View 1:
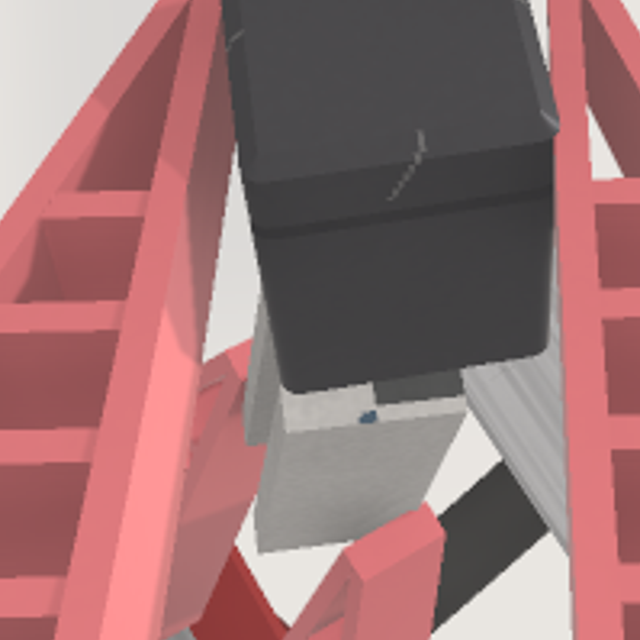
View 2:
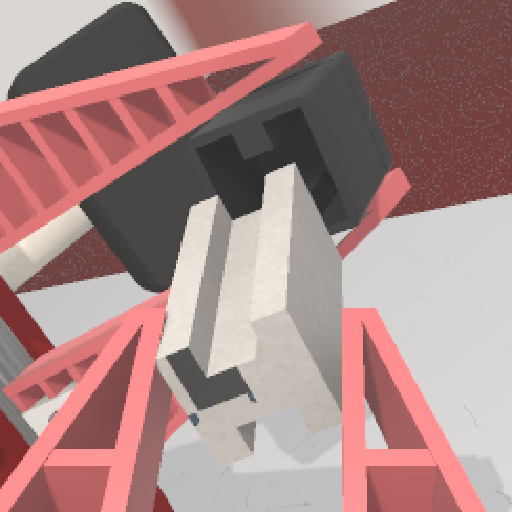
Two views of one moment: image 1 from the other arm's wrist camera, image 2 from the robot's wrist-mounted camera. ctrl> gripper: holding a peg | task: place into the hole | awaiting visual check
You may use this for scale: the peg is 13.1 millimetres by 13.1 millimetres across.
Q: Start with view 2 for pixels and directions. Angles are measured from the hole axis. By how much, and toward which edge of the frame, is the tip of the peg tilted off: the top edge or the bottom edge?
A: 3° toward the top edge
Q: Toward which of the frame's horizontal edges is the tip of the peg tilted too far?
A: Toward the top edge
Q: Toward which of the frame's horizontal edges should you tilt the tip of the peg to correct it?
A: Toward the bottom edge
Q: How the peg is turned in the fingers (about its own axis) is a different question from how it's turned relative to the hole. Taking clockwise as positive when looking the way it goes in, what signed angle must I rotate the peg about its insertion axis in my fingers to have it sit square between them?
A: 24°
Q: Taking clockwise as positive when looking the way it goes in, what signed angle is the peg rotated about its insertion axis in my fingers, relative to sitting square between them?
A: -24°
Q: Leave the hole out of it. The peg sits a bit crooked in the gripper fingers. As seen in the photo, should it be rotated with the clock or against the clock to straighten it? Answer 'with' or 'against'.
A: with
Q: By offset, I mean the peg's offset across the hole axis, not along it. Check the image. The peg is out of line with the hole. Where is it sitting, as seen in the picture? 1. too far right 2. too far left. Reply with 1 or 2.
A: 1
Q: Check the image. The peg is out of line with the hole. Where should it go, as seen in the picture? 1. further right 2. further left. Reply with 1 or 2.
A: 2
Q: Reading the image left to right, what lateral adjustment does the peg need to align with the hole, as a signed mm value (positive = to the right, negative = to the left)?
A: -2.5 mm
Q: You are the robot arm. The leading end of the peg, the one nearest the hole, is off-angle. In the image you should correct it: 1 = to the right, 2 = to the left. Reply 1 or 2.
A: 1
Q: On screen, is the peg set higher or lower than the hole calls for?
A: lower
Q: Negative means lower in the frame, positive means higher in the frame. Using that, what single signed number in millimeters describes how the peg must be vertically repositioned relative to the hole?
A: +1.9 mm
